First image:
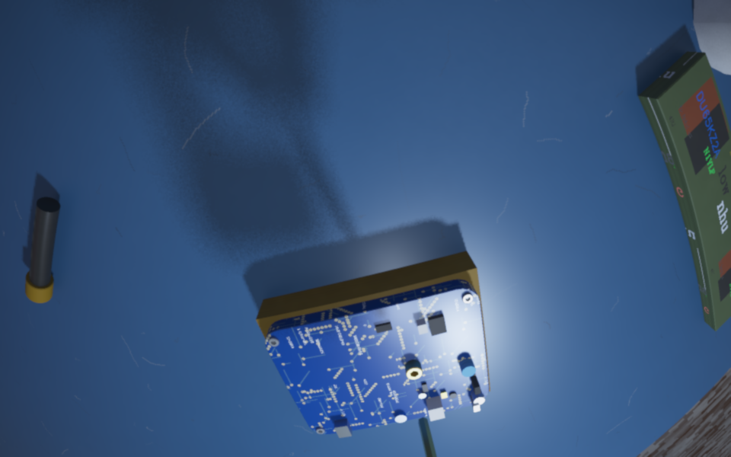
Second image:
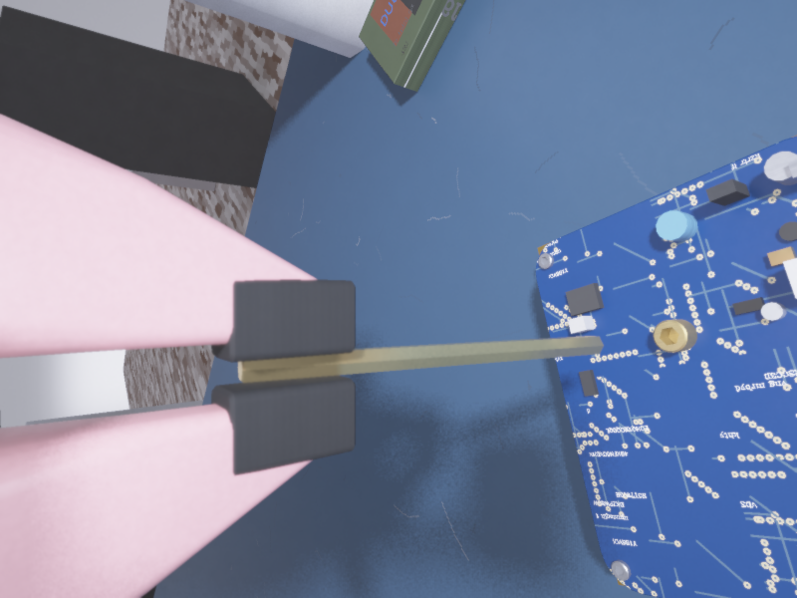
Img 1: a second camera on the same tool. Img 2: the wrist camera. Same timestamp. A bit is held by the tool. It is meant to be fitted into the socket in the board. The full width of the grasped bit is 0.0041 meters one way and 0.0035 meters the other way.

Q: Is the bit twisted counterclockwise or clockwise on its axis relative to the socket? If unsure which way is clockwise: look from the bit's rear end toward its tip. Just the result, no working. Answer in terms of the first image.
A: clockwise

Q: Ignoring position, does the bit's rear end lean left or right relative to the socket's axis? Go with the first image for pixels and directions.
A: right

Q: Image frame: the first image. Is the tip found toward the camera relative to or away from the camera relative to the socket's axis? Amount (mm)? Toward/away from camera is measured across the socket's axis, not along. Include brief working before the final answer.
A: The first image: tip at [422, 420], socket at [414, 373]
The second image: tip at [596, 344], socket at [669, 336]
Let g be the gap along the axis, d the offset away from the first image's camera, and s the offset to the right in the first image
s ≈ -0.1 mm
In the first image it looks 19.6 mm out along the axis: 0.7 g + 0.71 d = 19.6
In the second image it looks 13.1 mm out along the axis: 0.4 g - 0.92 d + 0.05 s = 13.1
Solving: g = 29.5 mm, d = -1.4 mm
So: toward, 1.4 mm

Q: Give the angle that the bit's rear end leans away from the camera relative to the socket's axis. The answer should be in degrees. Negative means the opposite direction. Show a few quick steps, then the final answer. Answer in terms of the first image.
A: If it were straight, the bit would be seen about 52° from end-on
It's seen about 42° from end-on
Its rear end leans 52 - 42 = 10° toward the camera, so its tip points away from the camera
So: -10
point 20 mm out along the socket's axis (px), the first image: [420, 405]
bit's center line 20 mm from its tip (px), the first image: [430, 454]
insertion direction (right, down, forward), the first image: [-0.02, -0.38, 0.93]
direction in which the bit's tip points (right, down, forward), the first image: [-0.03, -0.22, 0.98]
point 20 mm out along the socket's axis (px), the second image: [626, 340]
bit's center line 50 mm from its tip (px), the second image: [371, 359]
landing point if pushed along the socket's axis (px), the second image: [662, 337]
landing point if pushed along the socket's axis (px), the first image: [413, 371]

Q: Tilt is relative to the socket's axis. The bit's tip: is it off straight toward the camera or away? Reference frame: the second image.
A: Toward, by 9°.

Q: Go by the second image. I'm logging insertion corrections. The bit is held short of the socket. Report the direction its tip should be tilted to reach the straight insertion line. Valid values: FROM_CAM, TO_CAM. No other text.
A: FROM_CAM

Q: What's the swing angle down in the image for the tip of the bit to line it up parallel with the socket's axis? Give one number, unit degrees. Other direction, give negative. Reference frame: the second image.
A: -2

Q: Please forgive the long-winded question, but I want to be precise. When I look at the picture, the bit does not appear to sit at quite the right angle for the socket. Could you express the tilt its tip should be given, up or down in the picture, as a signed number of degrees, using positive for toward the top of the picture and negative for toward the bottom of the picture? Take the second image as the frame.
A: +2°
